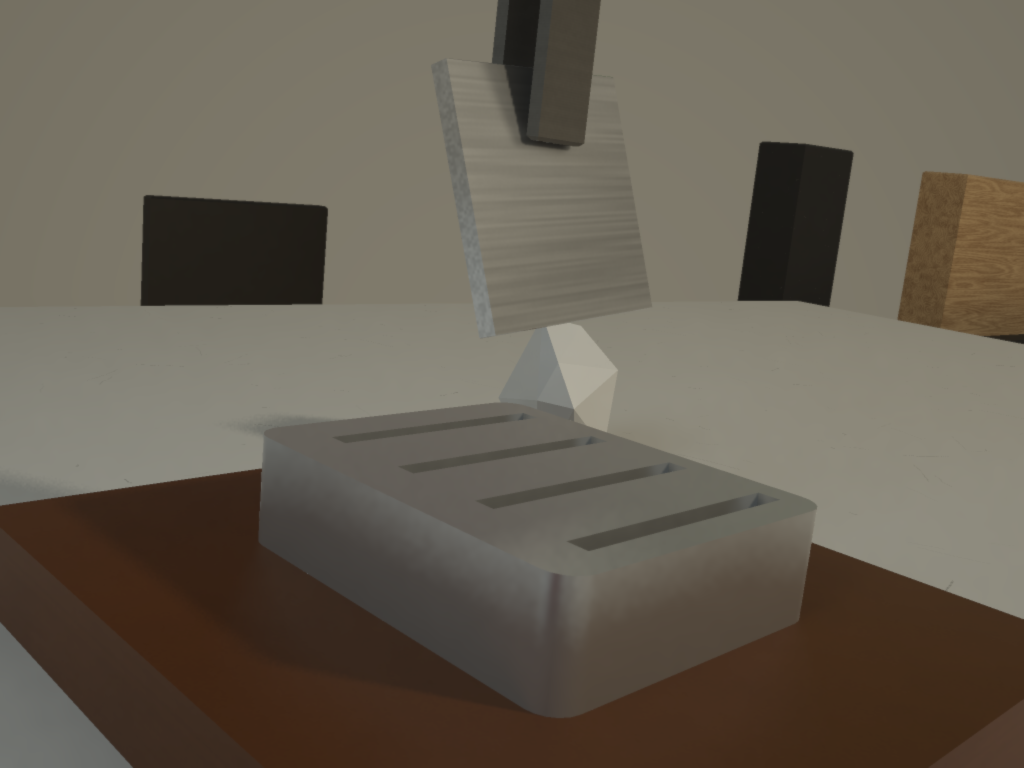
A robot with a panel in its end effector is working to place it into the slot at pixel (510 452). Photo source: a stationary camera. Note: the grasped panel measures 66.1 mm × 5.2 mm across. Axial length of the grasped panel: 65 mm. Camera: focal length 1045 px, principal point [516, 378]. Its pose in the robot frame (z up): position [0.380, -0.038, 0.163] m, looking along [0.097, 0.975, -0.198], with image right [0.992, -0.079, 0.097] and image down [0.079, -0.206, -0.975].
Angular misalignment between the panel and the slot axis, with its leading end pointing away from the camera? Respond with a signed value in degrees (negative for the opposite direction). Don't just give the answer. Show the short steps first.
If it were straight, the panel would be seen about 82° from end-on
It's seen about 90° from end-on
Its tail end leans 90 - 82 = 8° farther from the camera, so its leading end points closer to the camera
Answer: -8
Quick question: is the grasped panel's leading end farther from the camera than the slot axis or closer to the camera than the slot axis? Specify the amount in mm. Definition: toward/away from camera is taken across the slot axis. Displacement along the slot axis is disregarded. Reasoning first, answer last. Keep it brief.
Leading end at [573, 322], slot at [510, 452]
Gap along the axis ≈ 32.8 mm
Pushed straight in, it lands at [559, 444]
Its miss has a component of 13.2 px farther from the camera
Scale that way ≈ 1.02 px/mm
Offset = 13.2 / 1.02 = 12.9 mm
Answer: 12.9 mm farther
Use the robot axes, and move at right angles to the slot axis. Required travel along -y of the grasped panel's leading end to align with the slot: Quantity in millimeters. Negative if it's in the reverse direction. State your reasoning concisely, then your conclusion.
Move right ≈ -12.3 mm, along [0.99, -0.13, 0.00]
Move farther from the camera ≈ -13.0 mm, along [0.13, 0.99, 0.00]
y: -12.3 × -0.13 + -13.0 × 0.99 = -11.3 mm
Answer: 11.3
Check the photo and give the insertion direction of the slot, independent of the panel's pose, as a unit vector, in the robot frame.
[0.00, 0.00, -1.00]
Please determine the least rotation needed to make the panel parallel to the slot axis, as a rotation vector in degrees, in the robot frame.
[10, 15, 0]
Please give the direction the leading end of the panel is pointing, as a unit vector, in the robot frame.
[0.25, -0.17, -0.95]
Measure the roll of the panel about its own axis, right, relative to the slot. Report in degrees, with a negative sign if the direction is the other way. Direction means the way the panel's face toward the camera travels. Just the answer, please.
6
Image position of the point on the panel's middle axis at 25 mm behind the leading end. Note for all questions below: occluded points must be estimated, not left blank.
[556, 225]
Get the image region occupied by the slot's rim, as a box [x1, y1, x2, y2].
[397, 436, 607, 473]
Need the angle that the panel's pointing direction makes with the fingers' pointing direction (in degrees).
18
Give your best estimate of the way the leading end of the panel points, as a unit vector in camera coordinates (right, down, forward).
[0.17, 0.98, 0.05]
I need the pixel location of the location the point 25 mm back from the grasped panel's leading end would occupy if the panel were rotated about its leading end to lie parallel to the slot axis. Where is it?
[584, 224]
